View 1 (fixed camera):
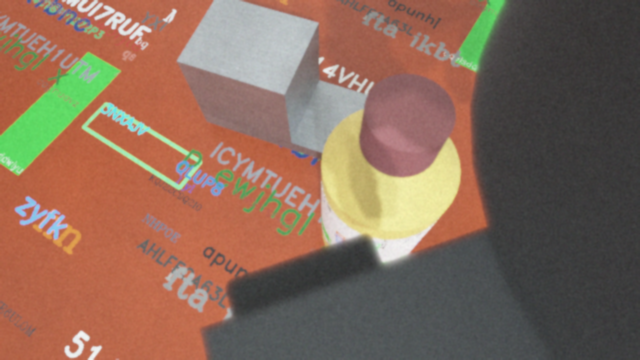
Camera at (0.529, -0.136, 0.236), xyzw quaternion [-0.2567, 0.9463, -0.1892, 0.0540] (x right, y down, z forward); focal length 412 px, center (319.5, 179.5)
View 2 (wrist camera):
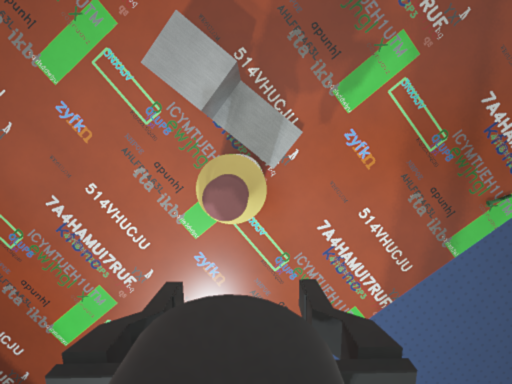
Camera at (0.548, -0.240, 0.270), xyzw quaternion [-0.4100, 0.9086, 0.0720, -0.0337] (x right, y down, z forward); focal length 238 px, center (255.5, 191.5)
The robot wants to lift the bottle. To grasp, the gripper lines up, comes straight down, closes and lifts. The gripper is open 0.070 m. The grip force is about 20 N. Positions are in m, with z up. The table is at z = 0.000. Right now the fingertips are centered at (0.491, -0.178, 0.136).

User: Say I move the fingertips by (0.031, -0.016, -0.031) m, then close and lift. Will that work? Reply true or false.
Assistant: false

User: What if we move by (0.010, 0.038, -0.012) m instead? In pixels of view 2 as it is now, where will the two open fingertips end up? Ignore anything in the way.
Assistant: (137, 308) and (242, 306)

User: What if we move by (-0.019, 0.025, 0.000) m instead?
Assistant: (176, 339) and (287, 338)

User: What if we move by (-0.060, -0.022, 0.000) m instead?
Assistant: (274, 338) and (385, 336)

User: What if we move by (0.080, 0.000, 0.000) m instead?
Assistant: (85, 197) and (208, 195)
